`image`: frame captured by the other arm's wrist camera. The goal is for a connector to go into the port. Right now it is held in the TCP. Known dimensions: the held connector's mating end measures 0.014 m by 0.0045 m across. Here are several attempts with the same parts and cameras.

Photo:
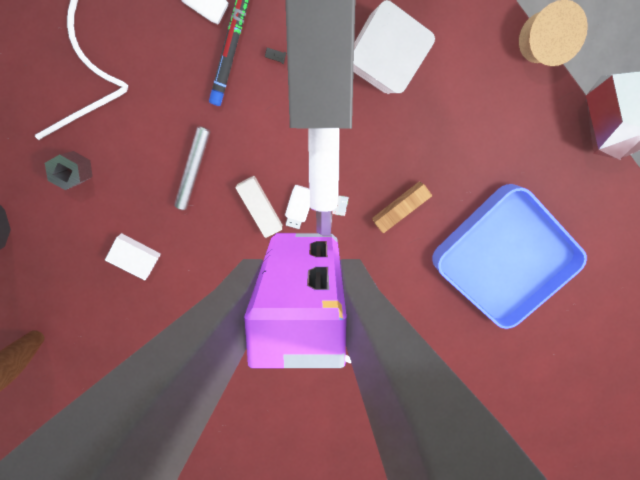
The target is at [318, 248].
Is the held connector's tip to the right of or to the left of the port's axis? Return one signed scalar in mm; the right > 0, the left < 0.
2.0
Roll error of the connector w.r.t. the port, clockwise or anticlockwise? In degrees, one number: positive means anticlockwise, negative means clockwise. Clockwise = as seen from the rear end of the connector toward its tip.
-3.8
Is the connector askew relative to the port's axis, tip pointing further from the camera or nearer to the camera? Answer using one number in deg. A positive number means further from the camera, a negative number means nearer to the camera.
5.6
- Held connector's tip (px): [324, 226]
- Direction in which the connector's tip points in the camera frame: [0.00, 0.90, 0.43]

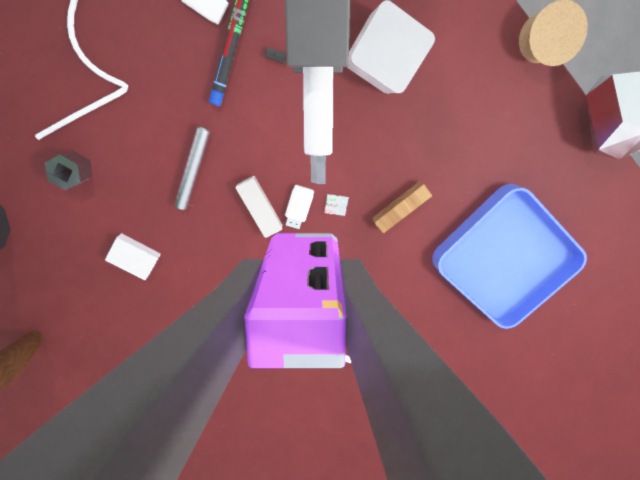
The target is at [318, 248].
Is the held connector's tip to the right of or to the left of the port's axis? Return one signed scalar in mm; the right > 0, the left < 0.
0.0
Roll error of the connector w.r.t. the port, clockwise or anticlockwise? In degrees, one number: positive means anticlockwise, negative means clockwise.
0.0
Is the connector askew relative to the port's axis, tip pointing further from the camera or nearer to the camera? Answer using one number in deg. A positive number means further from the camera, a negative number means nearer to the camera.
0.0
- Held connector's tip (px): [318, 179]
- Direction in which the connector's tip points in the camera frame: [0.00, 0.94, 0.34]

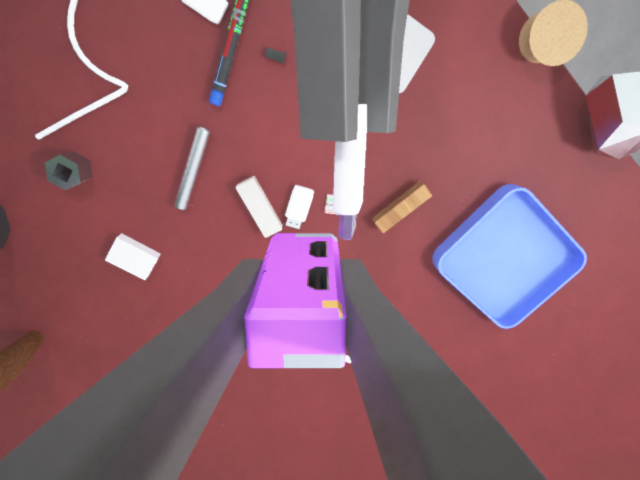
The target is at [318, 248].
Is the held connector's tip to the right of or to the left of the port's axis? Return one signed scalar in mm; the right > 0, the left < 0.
9.6
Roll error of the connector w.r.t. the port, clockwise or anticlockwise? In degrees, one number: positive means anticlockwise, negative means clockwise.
-10.7
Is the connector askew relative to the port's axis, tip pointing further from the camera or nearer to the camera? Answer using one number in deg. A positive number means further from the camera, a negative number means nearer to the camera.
0.0
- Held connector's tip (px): [347, 232]
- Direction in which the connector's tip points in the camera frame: [-0.02, 0.94, 0.34]

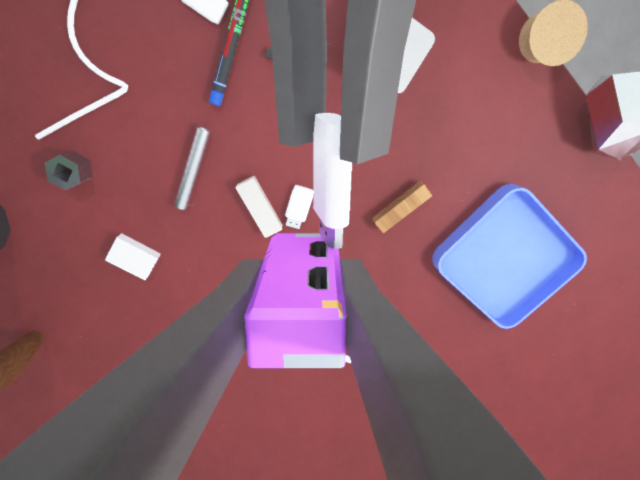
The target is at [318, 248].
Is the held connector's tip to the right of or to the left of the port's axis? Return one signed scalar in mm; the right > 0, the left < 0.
3.8
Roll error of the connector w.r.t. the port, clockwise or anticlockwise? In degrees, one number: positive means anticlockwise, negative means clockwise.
16.0
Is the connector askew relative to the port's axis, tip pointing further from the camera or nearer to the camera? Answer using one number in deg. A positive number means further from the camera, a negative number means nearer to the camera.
8.2
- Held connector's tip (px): [329, 239]
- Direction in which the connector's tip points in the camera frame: [-0.01, 0.88, 0.47]

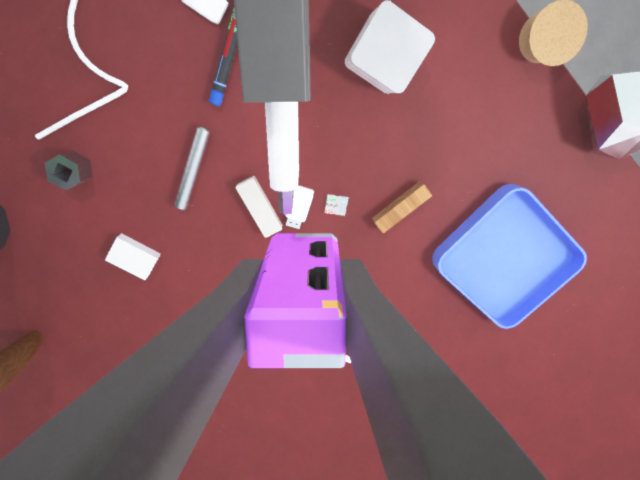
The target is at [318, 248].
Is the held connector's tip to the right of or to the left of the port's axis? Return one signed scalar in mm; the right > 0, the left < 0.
-10.4
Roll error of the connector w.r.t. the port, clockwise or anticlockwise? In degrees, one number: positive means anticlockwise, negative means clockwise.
1.0
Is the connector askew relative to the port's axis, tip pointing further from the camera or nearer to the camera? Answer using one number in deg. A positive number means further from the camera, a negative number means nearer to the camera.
11.7
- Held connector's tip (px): [286, 204]
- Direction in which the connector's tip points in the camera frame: [-0.01, 0.85, 0.52]

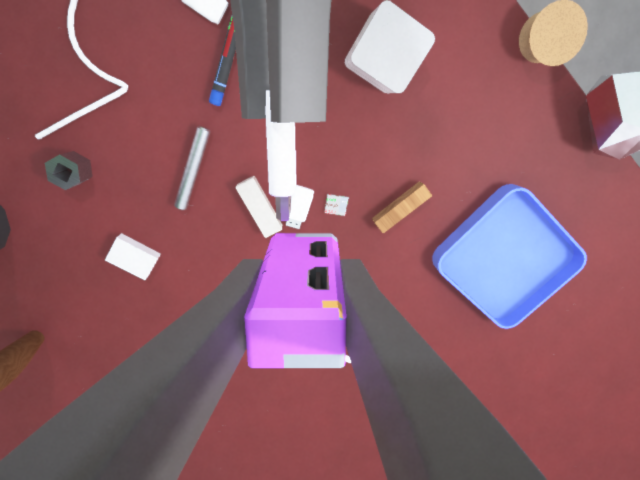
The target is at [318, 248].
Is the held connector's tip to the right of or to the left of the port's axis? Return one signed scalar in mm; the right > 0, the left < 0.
-11.7
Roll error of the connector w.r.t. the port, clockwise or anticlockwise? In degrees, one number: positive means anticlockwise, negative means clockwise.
0.4
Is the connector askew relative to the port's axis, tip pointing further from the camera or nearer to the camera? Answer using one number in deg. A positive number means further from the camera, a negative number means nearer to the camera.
0.0
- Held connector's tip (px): [284, 215]
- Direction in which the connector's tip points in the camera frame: [0.00, 0.94, 0.34]

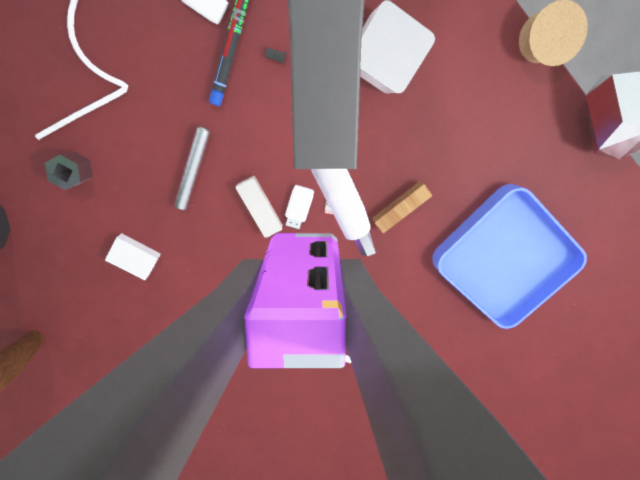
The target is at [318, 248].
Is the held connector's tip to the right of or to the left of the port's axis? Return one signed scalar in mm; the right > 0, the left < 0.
15.8
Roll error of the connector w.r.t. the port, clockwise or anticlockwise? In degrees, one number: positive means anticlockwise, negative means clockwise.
0.0
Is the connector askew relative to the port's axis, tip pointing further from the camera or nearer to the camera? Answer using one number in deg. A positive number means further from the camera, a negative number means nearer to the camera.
13.8
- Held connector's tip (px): [366, 244]
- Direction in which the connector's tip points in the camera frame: [0.42, 0.77, 0.48]

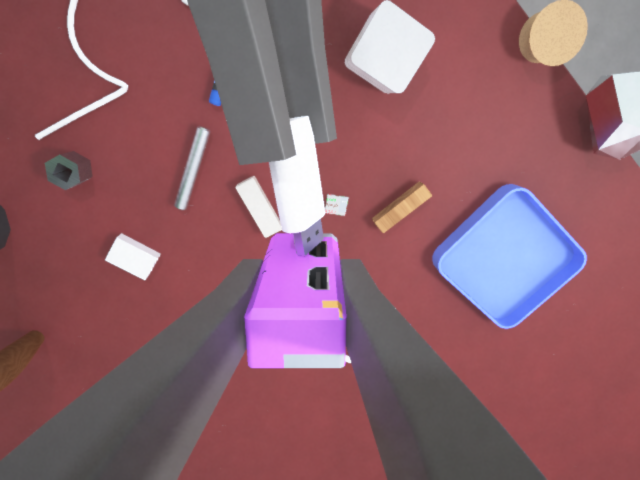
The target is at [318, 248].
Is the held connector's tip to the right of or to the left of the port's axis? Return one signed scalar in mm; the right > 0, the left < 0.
-3.2
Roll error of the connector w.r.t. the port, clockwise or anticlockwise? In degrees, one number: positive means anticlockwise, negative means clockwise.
-26.5
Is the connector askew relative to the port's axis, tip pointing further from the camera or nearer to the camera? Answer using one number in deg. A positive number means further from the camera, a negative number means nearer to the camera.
1.5
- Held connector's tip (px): [309, 247]
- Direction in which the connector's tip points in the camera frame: [0.15, 0.92, 0.36]
